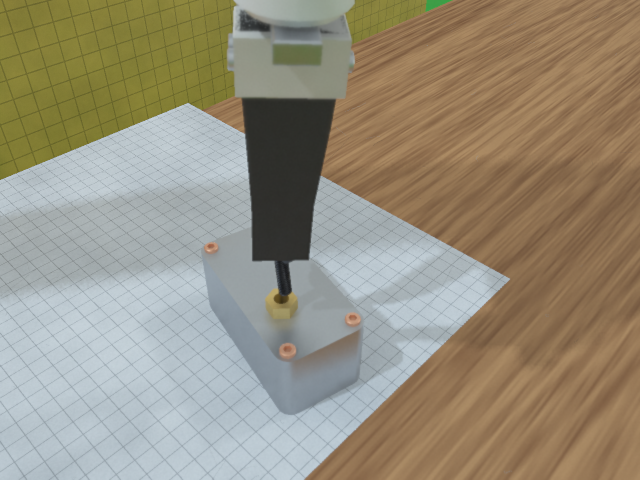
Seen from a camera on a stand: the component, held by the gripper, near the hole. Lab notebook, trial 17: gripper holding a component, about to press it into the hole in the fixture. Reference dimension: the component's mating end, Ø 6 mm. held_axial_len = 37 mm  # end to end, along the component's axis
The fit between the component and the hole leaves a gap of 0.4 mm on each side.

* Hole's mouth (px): (281, 298)
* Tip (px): (285, 291)
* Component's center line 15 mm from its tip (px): (281, 263)
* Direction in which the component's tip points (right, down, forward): [0.06, 0.82, 0.57]
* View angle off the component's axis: 51°
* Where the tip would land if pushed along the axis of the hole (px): (285, 297)
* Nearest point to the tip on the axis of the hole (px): (281, 292)
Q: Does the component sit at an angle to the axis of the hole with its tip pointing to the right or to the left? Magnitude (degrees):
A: Right, 4°
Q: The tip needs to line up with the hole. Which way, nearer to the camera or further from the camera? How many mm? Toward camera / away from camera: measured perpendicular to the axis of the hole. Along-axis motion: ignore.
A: Nearer, 0.1 mm
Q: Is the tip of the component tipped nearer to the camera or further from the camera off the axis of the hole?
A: Nearer
